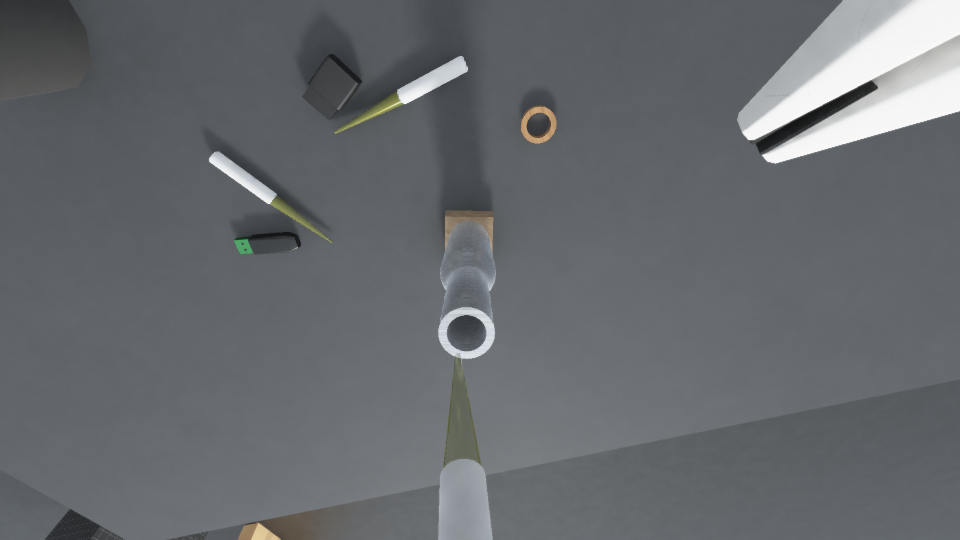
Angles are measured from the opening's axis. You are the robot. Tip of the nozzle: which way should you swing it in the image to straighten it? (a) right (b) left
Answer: a

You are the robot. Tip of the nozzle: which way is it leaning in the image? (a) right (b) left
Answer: b

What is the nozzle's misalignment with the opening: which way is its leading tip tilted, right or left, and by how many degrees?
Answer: Left, 3 degrees

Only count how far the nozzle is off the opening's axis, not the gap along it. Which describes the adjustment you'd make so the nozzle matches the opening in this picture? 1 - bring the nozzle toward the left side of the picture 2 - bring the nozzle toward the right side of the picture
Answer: 2

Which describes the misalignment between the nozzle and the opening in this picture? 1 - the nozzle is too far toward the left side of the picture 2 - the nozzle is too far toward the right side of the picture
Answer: 1

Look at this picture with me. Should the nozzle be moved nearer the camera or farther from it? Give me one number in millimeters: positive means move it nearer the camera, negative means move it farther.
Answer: +3.4 mm
